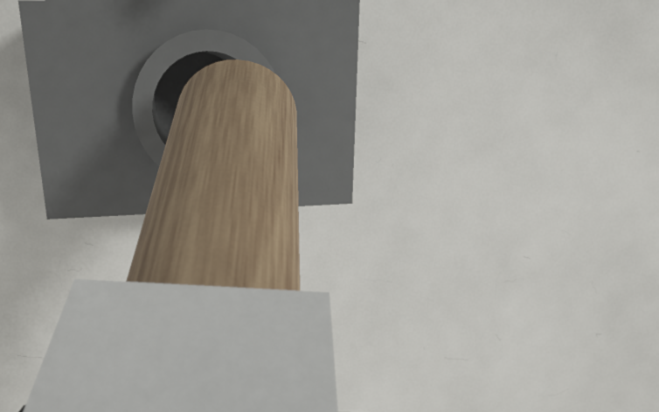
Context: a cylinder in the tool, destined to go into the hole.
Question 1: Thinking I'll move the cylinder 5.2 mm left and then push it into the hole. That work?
No. Swing the cylinder's rear end 10° right and 22° up in the image, pivoting on its tip. Then make that move, and guide it straight in.
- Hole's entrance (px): (208, 110)
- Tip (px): (236, 117)
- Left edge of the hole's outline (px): (152, 111)
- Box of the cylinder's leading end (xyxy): [177, 59, 296, 168]
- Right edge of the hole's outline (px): (264, 109)
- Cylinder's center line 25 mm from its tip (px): (229, 174)
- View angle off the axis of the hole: 6°
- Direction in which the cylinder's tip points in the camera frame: [0.05, -0.66, 0.75]
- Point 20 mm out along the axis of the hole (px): (214, 117)
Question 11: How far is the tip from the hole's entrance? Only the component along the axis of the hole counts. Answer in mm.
Hard to tell from nearly end-on: probably 13 to 32 mm. A look from the side would help.
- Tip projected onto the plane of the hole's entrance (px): (227, 110)
